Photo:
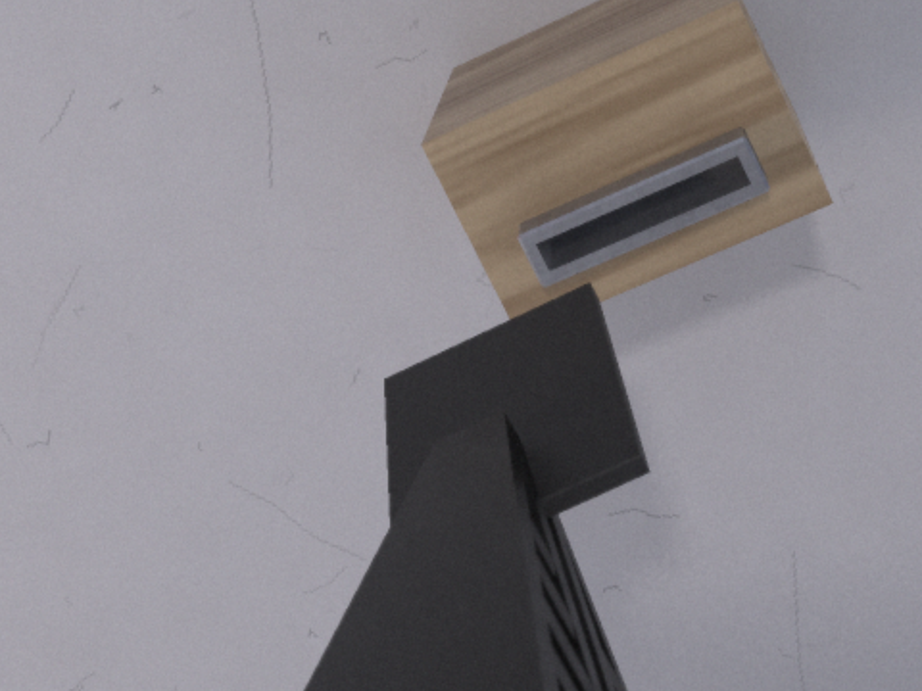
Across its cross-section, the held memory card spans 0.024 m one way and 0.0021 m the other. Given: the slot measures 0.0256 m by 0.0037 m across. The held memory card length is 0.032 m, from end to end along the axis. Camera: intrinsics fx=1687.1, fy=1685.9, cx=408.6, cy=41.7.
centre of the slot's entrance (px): (642, 214)
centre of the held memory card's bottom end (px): (490, 337)
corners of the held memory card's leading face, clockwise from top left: (383, 377), (589, 280), (598, 296), (393, 393)
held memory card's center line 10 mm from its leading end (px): (498, 388)
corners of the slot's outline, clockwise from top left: (535, 244), (737, 156), (751, 184), (549, 271)
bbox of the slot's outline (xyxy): [535, 156, 751, 271]
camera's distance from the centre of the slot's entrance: 19.8 cm
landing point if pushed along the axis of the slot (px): (504, 263)
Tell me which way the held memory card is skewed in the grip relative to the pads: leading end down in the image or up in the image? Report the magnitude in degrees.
up, 6°
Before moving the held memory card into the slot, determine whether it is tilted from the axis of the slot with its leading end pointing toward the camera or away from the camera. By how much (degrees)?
toward, 7°
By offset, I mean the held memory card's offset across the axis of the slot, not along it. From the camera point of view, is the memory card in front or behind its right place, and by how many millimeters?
Behind, 7.5 mm
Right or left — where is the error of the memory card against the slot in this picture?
Left
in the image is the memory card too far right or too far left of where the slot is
too far left
